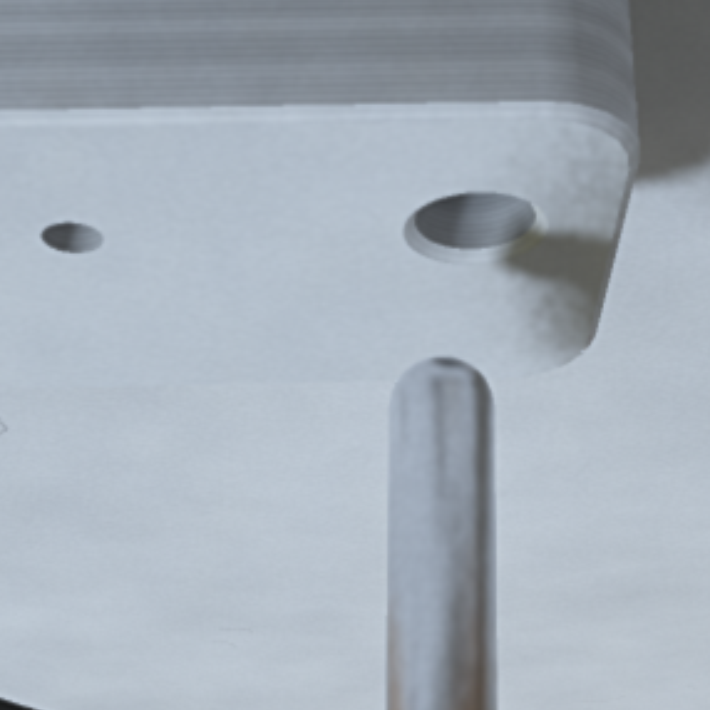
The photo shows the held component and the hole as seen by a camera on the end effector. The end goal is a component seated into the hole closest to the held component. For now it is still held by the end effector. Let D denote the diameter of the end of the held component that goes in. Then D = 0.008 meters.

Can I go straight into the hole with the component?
Not yet. Tilt the component's back end 2.1° right, pivoting on its tip. Move the component 3.0 mm right. Then guide it straight in.
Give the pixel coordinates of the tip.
(441, 361)
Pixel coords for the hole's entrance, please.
(475, 230)
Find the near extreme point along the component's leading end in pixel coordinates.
(441, 351)
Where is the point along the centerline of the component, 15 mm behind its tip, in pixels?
(441, 549)
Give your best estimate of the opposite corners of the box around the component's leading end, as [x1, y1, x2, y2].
[417, 351, 465, 371]
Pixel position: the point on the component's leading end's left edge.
(417, 361)
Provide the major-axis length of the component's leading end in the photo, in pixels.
48
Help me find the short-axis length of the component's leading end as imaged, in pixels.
21
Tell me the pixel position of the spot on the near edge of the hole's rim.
(475, 198)
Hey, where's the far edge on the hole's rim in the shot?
(476, 259)
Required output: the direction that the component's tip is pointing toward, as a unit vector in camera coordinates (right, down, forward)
[0.00, -0.97, 0.26]
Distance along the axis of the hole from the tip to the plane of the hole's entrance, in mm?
10.8 mm
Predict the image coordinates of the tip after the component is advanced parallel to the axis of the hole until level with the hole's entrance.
(436, 233)
